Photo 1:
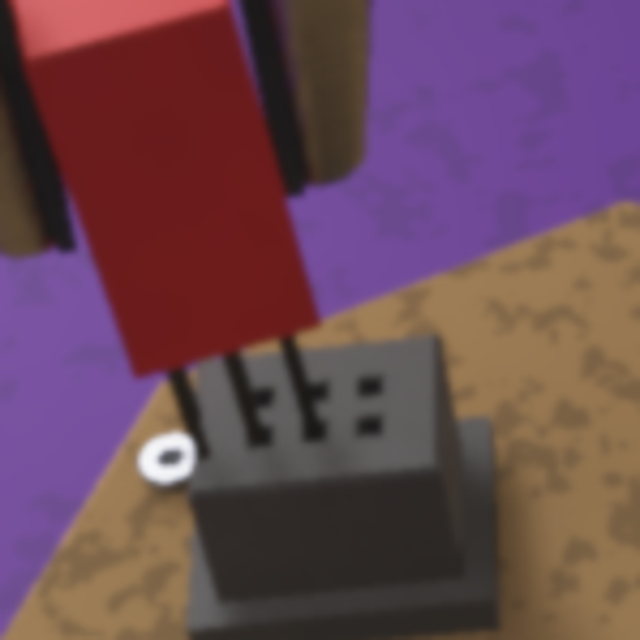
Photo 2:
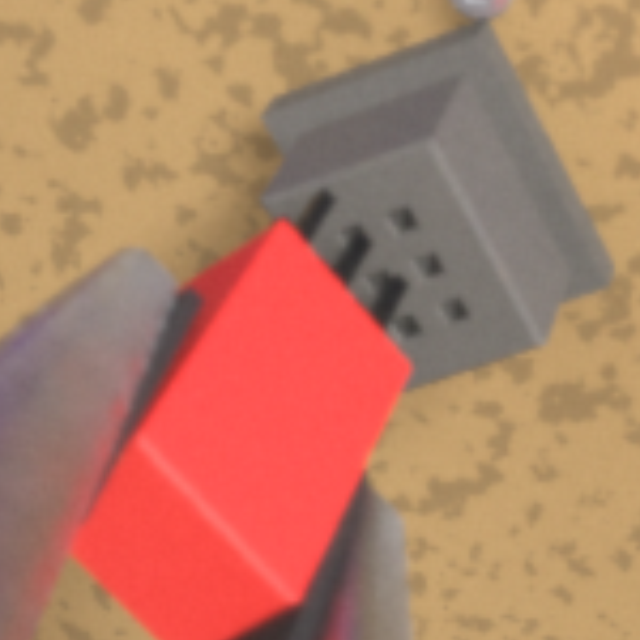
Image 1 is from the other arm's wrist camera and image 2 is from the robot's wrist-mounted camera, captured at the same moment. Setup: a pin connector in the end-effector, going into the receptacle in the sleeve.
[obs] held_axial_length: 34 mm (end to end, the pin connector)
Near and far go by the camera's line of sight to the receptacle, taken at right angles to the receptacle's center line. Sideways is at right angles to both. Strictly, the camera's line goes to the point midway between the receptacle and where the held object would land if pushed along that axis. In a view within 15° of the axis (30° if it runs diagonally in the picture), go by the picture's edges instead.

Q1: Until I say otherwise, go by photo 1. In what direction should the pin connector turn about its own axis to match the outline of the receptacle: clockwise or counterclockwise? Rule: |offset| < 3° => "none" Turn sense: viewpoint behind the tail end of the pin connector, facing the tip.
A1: Clockwise

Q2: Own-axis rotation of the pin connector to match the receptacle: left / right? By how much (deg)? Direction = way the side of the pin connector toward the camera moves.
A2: Left, 12°

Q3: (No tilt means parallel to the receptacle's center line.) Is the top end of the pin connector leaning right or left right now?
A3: Left

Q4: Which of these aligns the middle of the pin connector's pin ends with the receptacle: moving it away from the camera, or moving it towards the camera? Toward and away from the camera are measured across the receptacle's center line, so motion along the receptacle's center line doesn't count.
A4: Away

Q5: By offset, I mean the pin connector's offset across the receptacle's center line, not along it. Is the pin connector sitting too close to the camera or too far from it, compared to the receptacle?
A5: Too close
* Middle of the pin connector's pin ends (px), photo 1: (252, 419)
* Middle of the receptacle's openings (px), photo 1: (315, 411)
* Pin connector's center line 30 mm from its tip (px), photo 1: (133, 42)
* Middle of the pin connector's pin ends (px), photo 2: (340, 254)
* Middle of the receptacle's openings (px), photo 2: (404, 276)
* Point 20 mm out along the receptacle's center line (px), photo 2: (324, 448)
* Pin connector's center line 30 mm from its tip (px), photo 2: (183, 518)
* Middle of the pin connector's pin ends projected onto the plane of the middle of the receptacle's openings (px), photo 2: (348, 239)
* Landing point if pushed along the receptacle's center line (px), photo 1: (257, 441)

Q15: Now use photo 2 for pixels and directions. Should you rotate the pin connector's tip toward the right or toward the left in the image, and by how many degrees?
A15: Toward the left, 2°

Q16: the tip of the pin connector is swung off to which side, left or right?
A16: right
